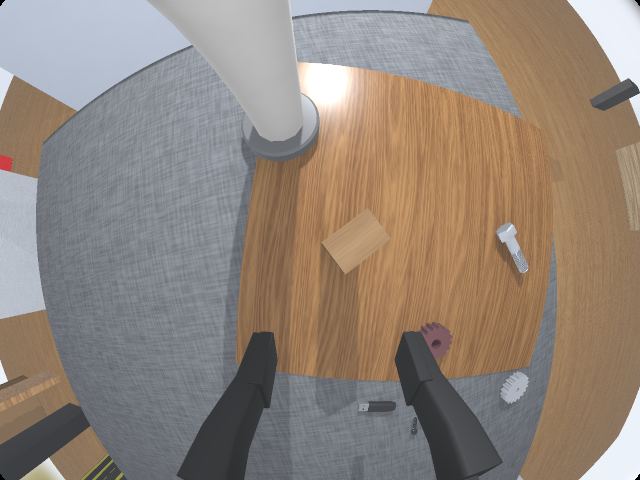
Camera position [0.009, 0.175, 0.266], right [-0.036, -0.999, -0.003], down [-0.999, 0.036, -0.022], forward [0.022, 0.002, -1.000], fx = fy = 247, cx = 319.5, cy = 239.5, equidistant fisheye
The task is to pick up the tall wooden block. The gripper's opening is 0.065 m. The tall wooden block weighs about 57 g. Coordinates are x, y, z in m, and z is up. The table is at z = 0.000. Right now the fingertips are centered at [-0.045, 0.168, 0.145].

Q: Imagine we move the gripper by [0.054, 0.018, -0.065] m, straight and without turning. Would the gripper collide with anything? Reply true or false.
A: true

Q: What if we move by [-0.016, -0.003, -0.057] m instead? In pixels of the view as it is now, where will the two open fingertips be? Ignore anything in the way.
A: [294, 336] and [379, 336]

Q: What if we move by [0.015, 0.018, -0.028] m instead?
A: [253, 306] and [357, 309]
